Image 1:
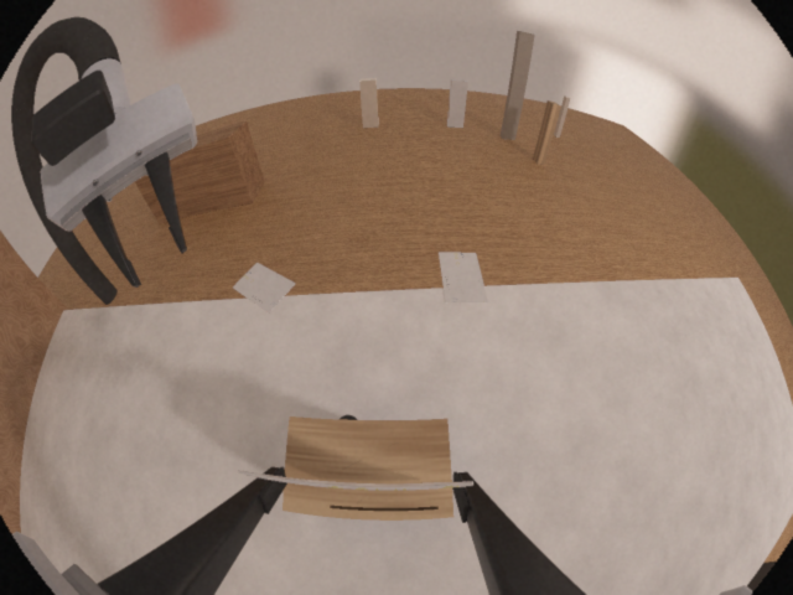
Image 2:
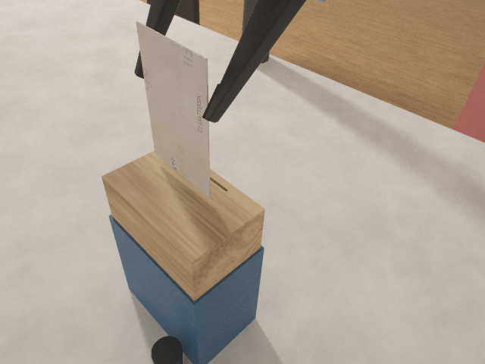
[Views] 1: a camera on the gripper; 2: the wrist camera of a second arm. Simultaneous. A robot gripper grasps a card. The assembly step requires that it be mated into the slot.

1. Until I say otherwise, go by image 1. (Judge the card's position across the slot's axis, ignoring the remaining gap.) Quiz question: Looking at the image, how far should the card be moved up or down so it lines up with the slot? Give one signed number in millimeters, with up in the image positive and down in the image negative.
-13.7 mm
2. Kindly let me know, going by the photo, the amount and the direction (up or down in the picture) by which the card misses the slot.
Up, 13.7 mm
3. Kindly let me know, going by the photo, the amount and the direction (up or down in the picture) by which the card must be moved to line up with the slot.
Down, 13.7 mm
